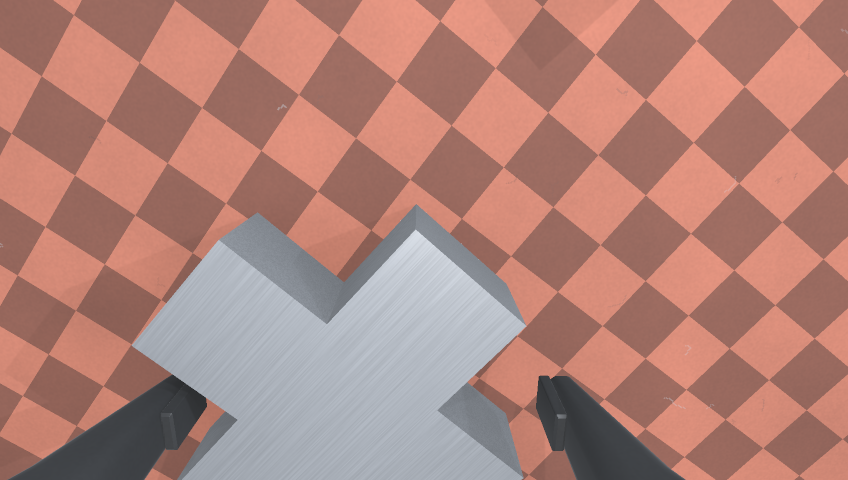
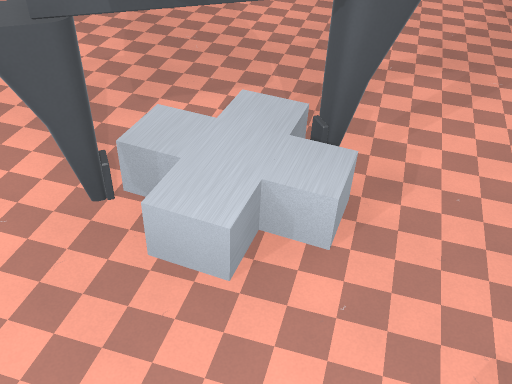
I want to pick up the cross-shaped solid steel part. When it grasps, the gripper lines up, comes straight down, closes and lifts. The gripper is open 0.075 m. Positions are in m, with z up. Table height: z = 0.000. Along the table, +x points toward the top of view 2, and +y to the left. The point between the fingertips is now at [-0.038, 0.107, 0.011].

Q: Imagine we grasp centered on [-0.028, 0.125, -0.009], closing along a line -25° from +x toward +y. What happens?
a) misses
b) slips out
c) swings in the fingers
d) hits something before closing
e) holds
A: d
